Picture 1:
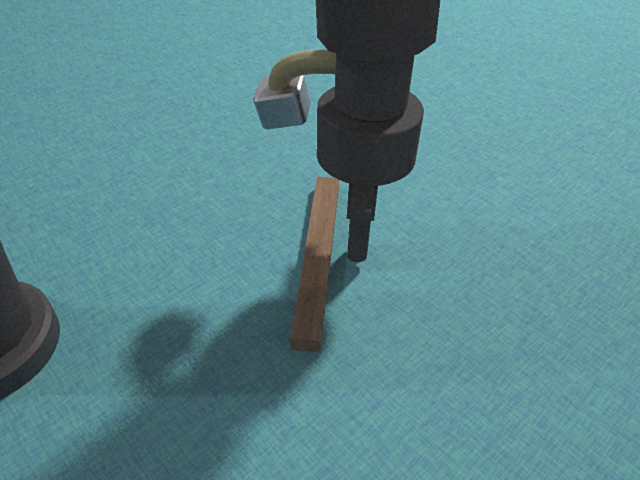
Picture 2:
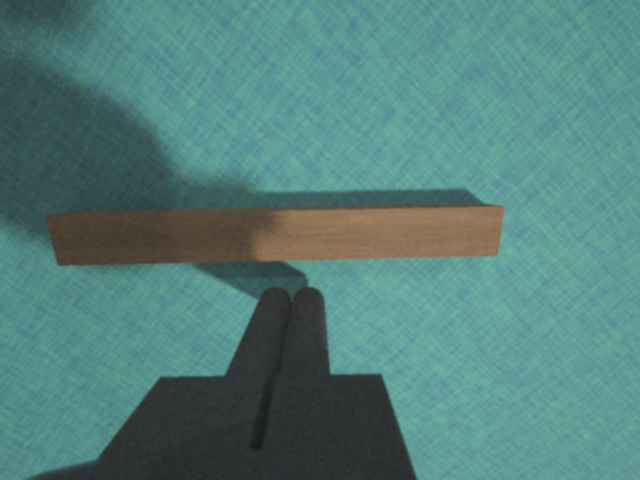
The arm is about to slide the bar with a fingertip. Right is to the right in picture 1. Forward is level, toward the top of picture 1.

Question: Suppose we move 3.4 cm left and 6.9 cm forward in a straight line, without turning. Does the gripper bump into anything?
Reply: Yes.
